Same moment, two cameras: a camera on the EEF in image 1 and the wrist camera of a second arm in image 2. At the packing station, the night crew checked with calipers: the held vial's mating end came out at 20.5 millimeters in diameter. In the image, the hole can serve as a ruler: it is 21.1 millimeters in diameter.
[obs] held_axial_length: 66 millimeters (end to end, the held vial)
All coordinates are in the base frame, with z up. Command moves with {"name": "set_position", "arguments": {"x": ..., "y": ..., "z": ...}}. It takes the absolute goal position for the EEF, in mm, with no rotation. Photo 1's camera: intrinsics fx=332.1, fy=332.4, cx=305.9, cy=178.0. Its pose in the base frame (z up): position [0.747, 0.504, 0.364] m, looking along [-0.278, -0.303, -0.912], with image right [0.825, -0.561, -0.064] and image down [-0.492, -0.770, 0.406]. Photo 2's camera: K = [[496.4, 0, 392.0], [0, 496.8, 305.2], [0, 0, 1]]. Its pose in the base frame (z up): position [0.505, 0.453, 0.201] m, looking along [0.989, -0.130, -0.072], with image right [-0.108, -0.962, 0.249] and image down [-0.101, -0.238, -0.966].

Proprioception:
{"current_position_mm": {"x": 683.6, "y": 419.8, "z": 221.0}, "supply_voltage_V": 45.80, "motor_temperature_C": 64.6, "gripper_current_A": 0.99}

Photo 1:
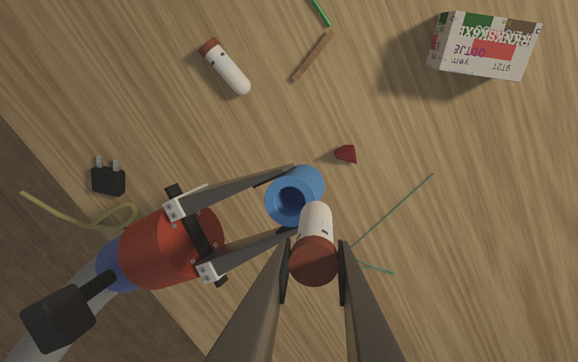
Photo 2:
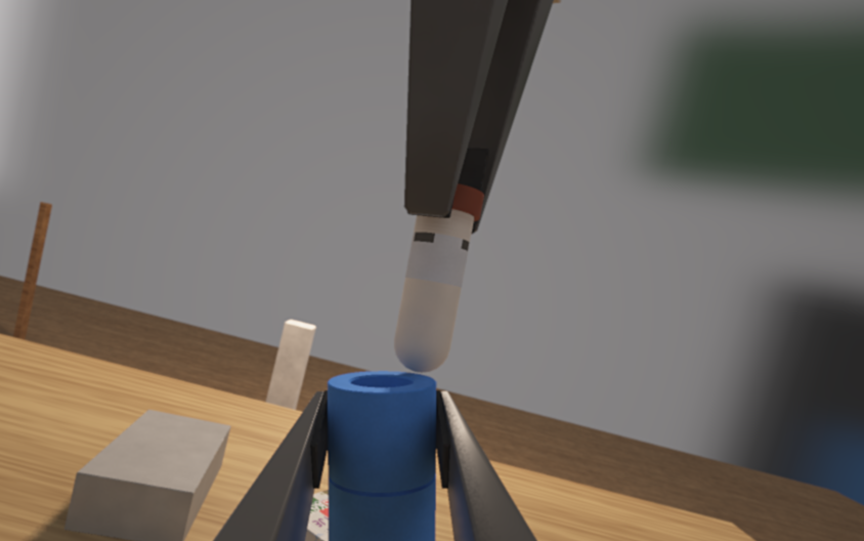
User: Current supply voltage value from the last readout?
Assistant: 45.80 V
